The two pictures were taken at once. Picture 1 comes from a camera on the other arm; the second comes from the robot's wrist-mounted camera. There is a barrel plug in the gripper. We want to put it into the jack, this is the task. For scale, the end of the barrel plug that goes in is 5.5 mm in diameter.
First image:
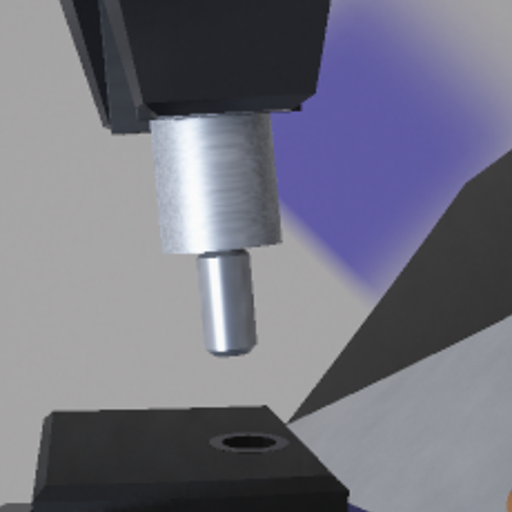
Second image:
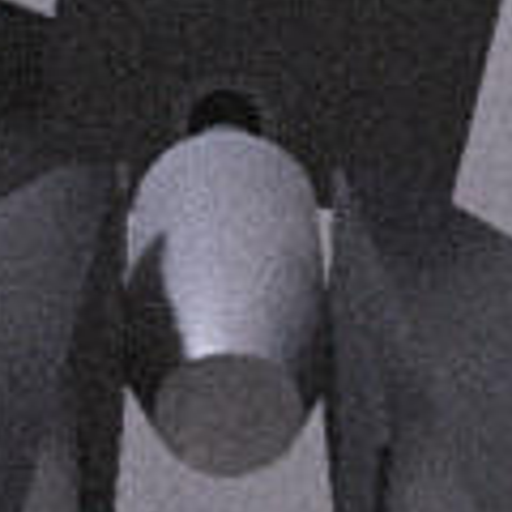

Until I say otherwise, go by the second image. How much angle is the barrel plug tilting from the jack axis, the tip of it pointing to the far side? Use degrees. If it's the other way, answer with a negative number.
5
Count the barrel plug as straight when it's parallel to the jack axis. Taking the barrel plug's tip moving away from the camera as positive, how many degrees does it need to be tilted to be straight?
-5°
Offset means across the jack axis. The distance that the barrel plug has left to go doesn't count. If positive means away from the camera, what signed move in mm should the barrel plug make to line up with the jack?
+1.9 mm
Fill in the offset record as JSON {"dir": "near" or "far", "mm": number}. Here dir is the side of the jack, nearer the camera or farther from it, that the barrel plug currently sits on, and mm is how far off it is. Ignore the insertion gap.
{"dir": "near", "mm": 1.9}
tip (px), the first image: [231, 353]
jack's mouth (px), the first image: [248, 442]
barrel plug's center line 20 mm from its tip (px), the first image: [214, 160]
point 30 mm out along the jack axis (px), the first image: [249, 155]
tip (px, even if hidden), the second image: [225, 156]
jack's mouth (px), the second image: [223, 122]
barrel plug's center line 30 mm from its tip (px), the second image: [227, 347]
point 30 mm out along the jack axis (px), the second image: [212, 324]
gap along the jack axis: 9.6 mm
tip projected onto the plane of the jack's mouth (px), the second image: [227, 101]
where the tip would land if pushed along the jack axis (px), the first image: [231, 443]
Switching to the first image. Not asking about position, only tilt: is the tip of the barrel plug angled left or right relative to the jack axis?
right
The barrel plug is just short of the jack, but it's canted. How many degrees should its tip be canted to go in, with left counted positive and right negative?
+5°
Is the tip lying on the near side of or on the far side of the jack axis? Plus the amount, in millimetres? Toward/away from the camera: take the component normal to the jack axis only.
near side, 0.3 mm
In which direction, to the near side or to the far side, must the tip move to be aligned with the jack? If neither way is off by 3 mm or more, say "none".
none
